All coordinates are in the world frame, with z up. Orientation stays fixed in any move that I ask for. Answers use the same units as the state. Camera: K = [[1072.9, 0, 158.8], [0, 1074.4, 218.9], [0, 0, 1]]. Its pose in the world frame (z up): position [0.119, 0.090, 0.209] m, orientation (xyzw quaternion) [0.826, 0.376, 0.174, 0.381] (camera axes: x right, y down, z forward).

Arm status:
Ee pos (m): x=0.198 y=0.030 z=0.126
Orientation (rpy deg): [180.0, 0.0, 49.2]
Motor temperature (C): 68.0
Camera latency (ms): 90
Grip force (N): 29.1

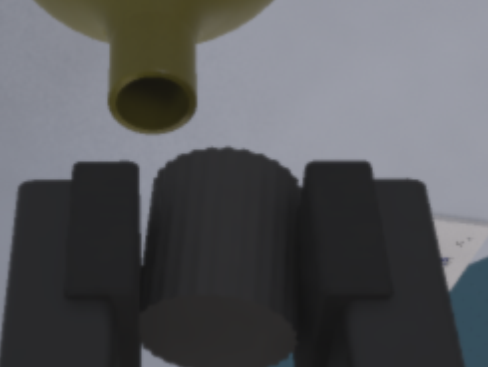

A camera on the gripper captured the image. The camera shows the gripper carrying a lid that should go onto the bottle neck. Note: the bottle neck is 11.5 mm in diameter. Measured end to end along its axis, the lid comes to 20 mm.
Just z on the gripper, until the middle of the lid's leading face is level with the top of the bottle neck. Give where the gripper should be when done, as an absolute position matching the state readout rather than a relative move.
x=0.198 y=0.030 z=0.113
